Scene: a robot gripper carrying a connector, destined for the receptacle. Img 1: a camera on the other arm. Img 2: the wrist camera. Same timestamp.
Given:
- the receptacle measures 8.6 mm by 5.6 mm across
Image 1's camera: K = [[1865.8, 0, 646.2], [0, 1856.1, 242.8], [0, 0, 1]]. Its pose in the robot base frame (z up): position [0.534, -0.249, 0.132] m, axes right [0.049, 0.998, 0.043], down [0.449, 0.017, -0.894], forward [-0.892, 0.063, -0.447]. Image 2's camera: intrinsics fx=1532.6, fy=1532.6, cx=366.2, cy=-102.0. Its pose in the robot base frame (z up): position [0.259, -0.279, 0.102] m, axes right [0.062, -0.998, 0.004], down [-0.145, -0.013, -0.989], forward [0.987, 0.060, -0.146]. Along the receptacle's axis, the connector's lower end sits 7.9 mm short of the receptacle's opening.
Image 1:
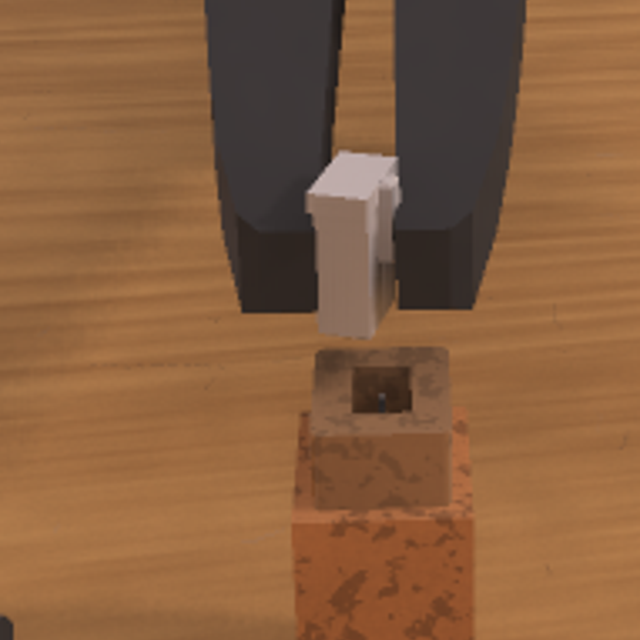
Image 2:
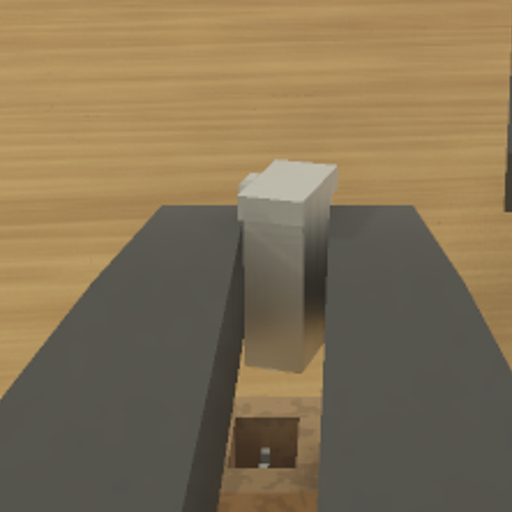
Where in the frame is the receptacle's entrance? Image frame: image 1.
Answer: (381, 389)
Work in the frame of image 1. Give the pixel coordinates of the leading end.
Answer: (357, 318)
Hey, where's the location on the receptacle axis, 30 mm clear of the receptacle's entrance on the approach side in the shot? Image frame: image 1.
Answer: (375, 100)
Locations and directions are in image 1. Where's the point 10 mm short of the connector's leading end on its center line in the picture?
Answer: (354, 223)
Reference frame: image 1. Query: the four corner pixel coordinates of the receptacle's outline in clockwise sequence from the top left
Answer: (352, 367), (410, 365), (411, 412), (351, 413)
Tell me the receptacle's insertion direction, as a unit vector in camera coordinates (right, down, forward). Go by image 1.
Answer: [-0.04, 0.89, 0.45]
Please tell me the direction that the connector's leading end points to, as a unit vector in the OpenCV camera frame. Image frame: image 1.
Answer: [-0.04, 0.89, 0.45]
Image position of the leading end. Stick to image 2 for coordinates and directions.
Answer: (289, 351)
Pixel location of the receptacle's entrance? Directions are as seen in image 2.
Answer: (264, 441)
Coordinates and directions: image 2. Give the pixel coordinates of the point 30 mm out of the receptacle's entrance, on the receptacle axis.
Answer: (262, 96)
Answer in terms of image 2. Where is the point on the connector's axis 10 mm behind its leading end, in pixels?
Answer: (289, 237)
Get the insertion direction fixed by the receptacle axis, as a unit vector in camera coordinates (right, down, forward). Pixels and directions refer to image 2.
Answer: [0.00, 0.99, 0.15]
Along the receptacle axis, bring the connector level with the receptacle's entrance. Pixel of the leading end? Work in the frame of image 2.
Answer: (289, 440)
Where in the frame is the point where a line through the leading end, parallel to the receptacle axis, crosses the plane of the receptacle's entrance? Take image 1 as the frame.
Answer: (359, 391)
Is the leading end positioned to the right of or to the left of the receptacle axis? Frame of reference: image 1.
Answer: left
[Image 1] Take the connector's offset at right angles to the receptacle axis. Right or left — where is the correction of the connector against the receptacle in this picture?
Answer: Right
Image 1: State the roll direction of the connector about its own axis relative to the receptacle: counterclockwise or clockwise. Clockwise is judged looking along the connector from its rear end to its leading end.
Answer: clockwise
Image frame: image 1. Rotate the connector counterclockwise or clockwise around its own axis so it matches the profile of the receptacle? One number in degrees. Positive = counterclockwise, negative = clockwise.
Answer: +16
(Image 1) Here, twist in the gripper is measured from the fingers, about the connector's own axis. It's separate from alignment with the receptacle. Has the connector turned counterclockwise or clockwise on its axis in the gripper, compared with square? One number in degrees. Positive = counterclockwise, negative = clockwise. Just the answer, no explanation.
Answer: -16
